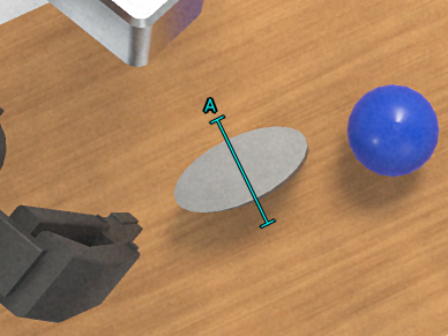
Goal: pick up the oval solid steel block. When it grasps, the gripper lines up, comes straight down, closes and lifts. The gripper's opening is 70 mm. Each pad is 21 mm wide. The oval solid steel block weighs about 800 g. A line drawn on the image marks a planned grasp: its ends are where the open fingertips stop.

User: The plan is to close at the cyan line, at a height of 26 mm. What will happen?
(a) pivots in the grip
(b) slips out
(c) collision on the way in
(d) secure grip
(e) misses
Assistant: d
